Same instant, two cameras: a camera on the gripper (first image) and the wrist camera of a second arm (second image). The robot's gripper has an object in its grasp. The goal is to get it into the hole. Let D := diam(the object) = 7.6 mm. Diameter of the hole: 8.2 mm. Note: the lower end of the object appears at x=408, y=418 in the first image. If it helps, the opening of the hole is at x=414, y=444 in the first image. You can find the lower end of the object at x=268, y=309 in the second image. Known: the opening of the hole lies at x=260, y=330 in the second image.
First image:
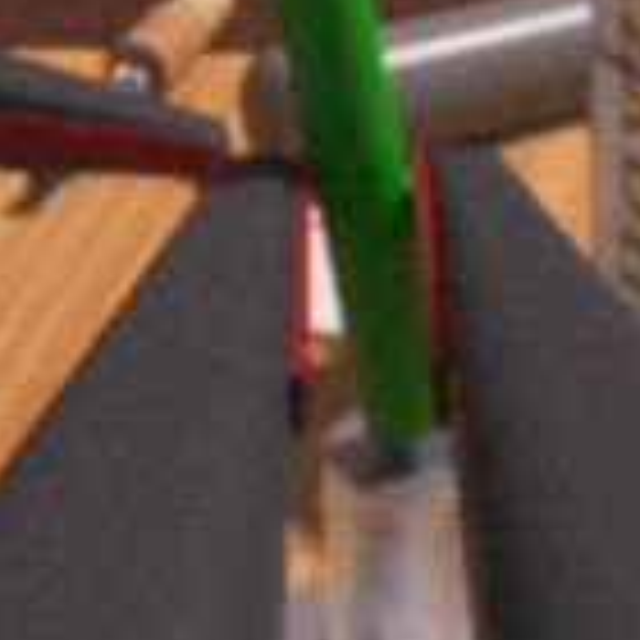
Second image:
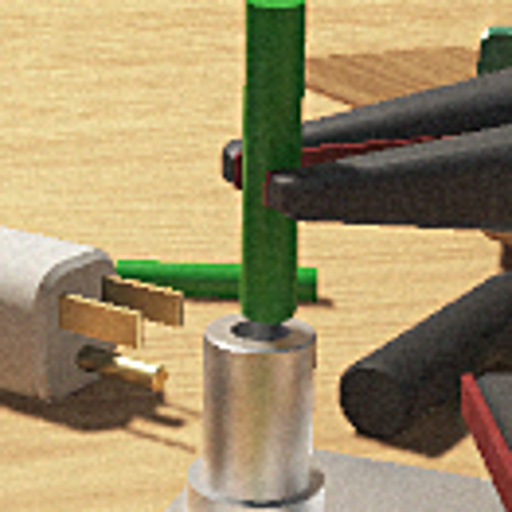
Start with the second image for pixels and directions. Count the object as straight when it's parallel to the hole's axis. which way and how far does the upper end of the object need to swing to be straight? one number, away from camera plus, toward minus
+10.6°
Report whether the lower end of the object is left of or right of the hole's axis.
right
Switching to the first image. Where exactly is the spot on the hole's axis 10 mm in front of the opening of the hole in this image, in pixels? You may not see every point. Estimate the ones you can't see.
x=411, y=336
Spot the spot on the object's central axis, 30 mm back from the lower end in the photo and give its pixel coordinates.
x=336, y=70
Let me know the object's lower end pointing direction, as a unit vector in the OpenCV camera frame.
[0.20, 0.96, 0.22]
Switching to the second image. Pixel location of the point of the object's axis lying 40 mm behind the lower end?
x=275, y=31
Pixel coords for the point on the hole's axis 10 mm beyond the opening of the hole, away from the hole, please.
x=262, y=261
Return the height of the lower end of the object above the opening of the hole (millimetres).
3.0 mm
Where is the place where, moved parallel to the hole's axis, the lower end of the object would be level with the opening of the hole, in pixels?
x=267, y=330
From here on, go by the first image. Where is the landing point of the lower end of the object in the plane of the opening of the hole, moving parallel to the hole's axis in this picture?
x=409, y=450
